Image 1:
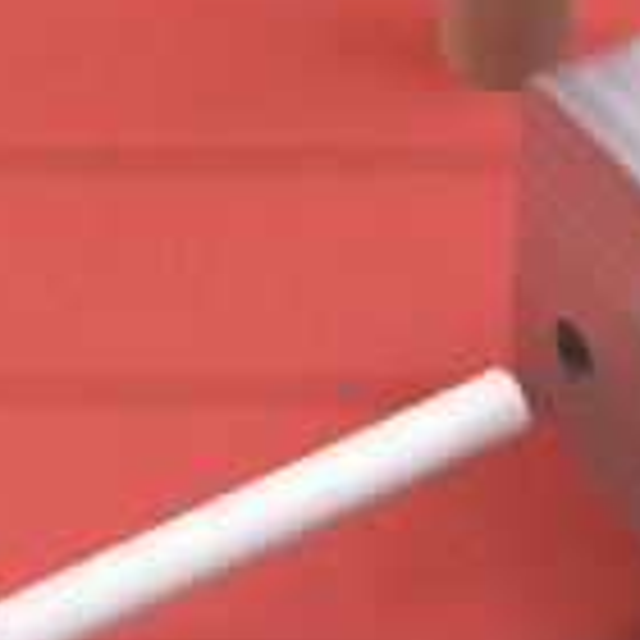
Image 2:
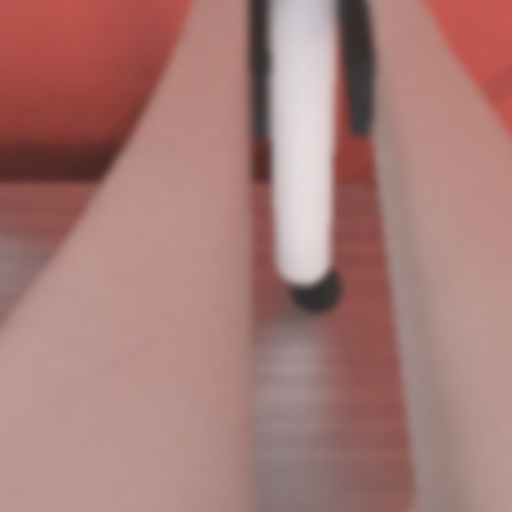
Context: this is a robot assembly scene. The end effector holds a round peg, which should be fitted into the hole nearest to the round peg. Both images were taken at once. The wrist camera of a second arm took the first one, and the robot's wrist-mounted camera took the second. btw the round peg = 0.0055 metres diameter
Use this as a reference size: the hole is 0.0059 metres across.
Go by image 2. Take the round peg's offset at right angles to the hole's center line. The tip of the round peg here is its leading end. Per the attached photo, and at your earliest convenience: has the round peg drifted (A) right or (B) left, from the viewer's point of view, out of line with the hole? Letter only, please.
B

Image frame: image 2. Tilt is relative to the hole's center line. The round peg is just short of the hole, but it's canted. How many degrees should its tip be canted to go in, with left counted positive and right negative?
+2°
